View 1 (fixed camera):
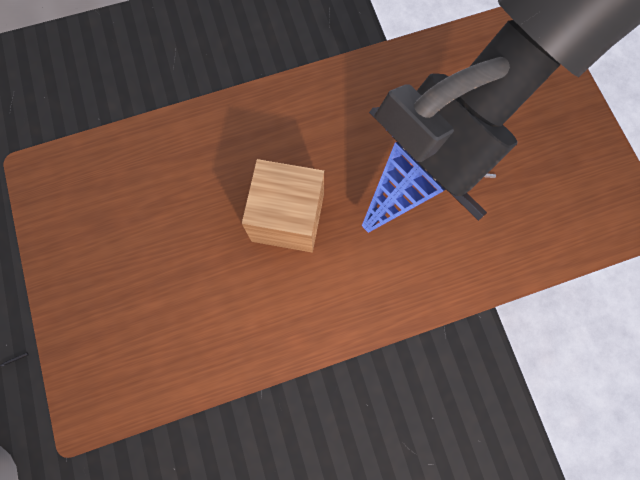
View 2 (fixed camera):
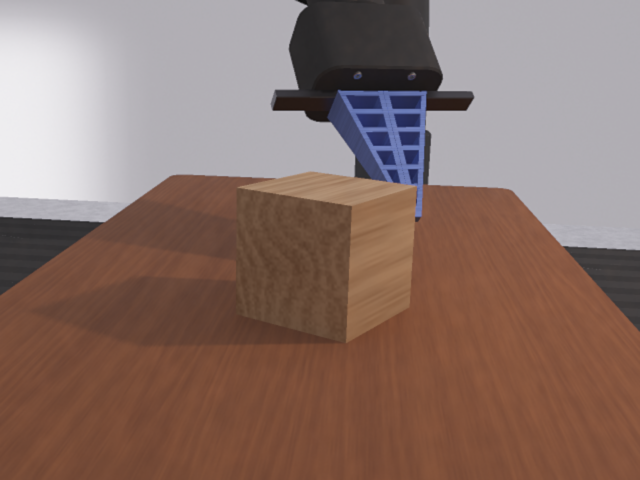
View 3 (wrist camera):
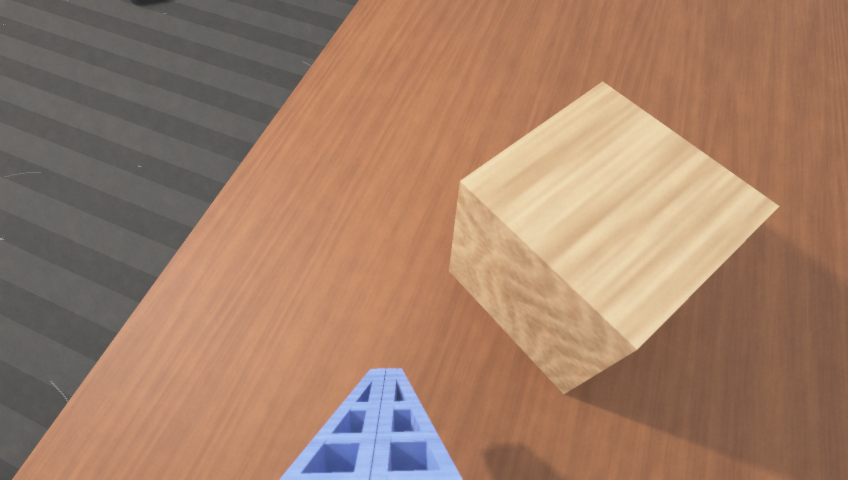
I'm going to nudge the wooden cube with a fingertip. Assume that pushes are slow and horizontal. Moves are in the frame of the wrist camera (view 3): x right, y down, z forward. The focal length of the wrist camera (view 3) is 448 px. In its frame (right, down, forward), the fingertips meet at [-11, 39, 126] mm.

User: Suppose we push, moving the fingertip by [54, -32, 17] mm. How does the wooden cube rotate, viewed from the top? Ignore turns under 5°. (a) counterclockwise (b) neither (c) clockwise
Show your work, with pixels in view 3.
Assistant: The push goes from [386, 377] to [559, 261].
In view 3, it goes mostly right.
The center of mass is at [582, 244].
The push's line passes through the center of mass.
Pushing right, through the center of mass, slides it with almost no turn.
Answer: b
